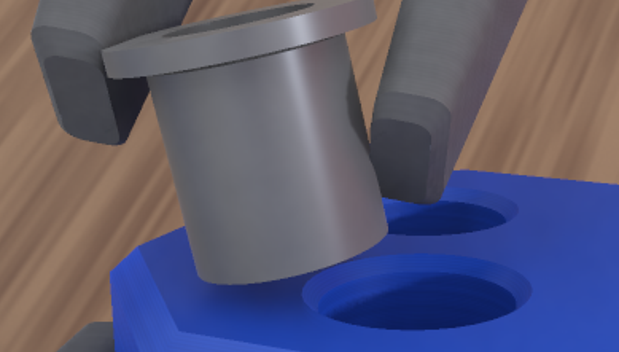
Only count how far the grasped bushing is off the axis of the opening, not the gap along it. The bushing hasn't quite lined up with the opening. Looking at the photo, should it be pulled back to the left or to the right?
It should be pulled back to the right.
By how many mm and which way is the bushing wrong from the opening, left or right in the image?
9.8 mm left
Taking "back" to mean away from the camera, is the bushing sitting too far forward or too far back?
too far back
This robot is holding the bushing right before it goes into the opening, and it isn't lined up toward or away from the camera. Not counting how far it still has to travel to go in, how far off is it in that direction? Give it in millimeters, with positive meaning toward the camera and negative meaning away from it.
-1.5 mm
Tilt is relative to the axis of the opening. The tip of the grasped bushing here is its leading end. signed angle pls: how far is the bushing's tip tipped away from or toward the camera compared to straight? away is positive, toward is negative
-2°
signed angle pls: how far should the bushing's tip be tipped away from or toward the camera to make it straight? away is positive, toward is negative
+2°
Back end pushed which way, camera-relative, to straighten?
Toward the camera.
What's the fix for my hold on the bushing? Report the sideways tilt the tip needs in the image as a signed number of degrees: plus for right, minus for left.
-11°
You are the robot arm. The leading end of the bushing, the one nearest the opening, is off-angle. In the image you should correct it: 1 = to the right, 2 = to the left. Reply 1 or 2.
2
